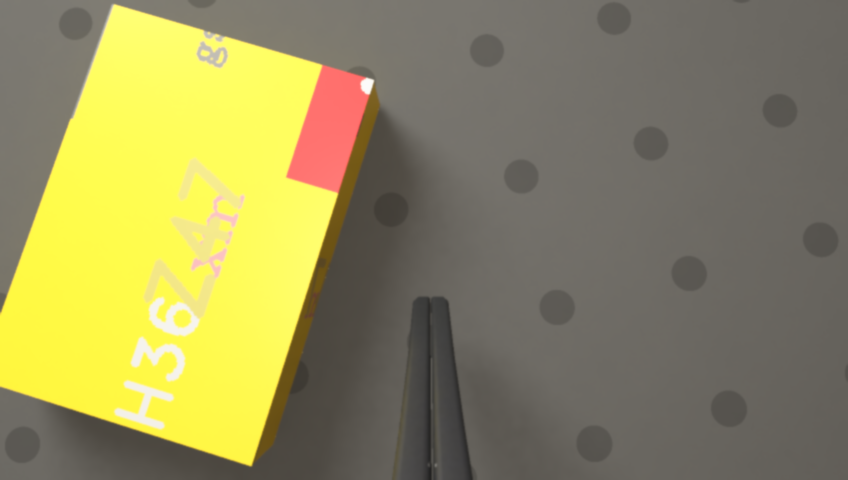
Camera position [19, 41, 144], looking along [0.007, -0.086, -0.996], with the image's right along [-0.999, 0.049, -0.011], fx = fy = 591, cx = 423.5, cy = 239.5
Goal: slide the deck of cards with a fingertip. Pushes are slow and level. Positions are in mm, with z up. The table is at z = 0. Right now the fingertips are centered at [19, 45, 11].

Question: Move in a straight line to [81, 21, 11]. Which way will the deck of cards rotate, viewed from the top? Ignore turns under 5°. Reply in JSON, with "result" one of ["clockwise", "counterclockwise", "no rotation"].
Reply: {"result": "no rotation"}
